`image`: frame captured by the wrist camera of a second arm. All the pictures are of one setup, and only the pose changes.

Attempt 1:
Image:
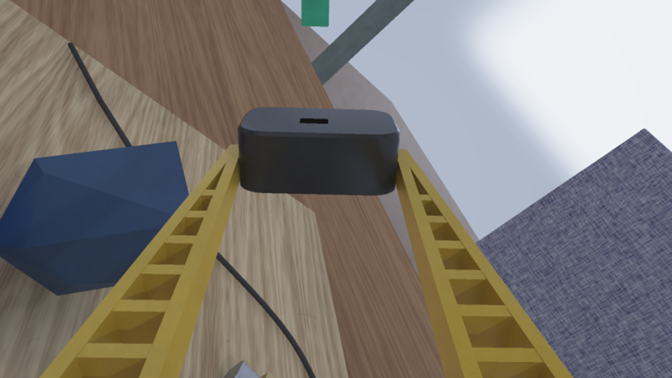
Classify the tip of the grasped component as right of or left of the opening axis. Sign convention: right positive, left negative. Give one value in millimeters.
-0.2

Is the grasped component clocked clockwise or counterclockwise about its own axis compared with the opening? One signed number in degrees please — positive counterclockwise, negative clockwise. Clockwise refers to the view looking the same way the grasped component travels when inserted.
0
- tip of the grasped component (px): (315, 25)

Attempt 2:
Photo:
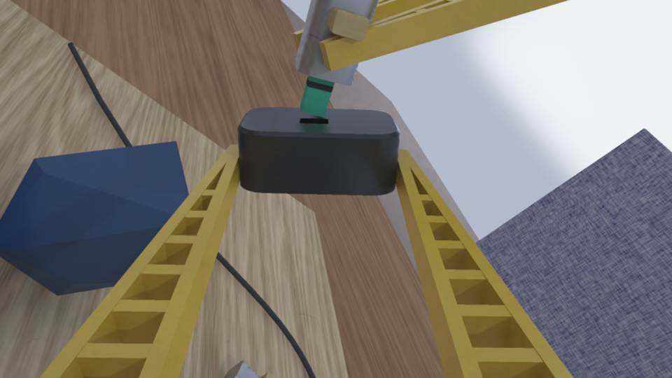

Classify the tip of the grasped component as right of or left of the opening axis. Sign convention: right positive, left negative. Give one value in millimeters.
-0.7

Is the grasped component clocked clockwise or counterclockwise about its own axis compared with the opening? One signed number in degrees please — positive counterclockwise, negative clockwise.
9
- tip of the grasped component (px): (311, 112)

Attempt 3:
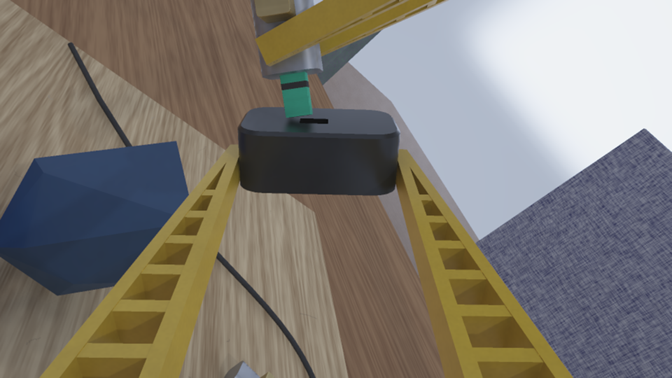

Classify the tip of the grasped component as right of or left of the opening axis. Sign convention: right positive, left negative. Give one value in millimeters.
-4.0

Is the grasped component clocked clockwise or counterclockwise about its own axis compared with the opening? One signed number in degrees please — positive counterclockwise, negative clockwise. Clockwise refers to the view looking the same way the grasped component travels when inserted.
-6
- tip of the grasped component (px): (299, 116)

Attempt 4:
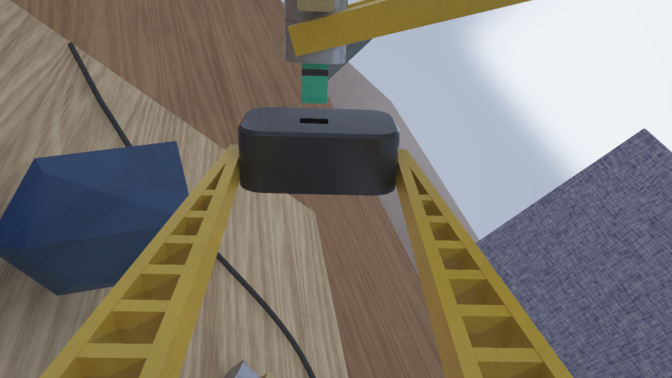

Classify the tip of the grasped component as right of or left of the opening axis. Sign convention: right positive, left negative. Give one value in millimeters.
0.0

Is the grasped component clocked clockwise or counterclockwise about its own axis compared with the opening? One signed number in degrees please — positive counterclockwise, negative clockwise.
0
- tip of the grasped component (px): (314, 101)
